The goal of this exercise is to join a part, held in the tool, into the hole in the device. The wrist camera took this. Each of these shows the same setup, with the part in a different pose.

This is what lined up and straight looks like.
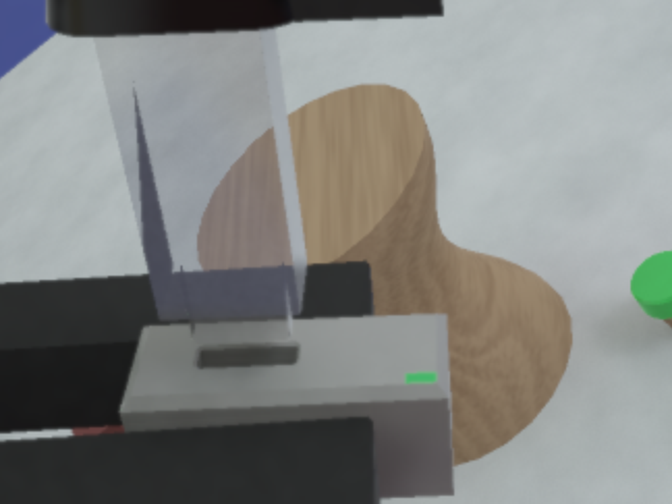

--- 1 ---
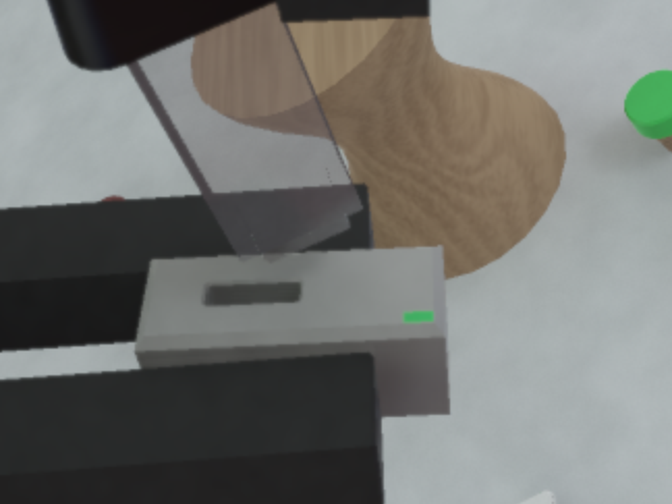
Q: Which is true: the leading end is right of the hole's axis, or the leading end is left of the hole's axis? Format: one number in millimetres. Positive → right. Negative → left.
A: 7.1
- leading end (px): (306, 238)
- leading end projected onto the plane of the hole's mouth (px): (309, 258)
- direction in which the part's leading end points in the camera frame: [0.17, 0.57, 0.80]
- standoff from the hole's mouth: 3.5 mm

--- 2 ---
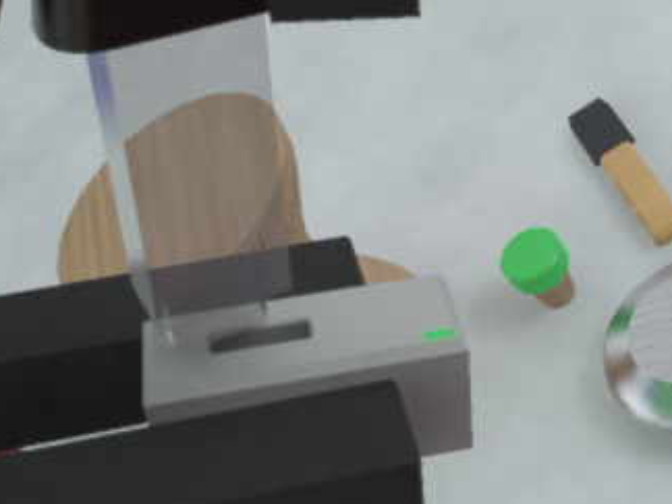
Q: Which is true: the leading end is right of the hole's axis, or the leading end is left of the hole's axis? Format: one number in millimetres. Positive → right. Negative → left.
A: -4.2
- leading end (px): (218, 330)
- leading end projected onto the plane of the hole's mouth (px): (220, 340)
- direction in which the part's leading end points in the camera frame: [-0.01, 0.80, 0.60]
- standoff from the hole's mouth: 1.4 mm

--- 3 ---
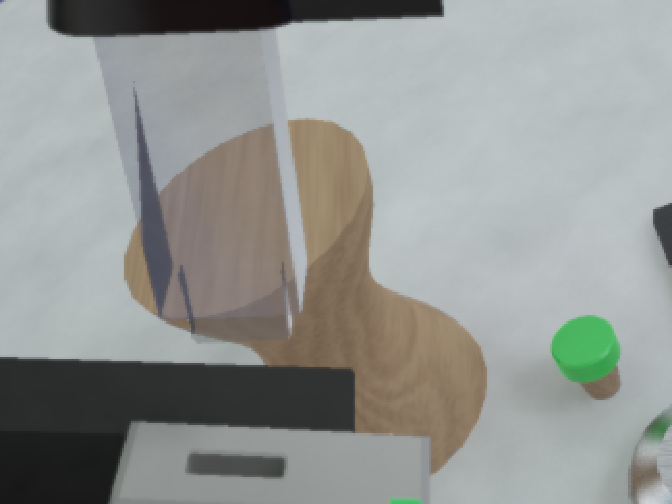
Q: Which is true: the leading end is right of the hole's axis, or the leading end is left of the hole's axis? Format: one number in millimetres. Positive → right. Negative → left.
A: 0.9
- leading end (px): (243, 334)
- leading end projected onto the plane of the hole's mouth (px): (243, 431)
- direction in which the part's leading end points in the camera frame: [0.03, 0.81, 0.59]
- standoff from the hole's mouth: 14.4 mm

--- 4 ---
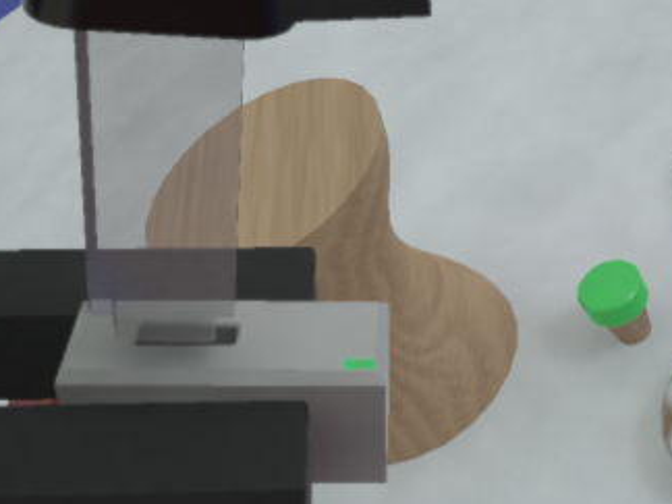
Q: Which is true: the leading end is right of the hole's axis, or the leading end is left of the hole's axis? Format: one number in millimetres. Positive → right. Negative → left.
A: -2.2
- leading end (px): (165, 333)
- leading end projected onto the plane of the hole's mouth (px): (166, 343)
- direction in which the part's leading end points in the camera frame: [-0.14, 0.80, 0.58]
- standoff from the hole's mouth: 1.4 mm

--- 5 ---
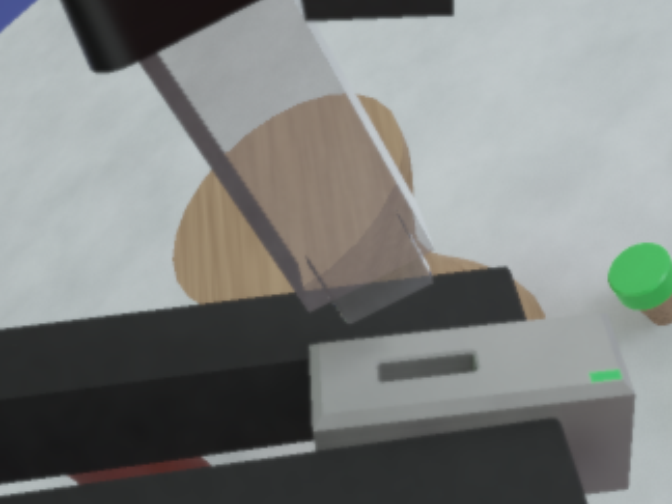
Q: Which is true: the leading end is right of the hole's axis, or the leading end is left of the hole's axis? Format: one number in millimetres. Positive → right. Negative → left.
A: -3.4
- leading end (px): (389, 296)
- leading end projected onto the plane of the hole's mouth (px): (393, 352)
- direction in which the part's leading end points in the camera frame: [0.38, 0.71, 0.59]
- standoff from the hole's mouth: 8.0 mm
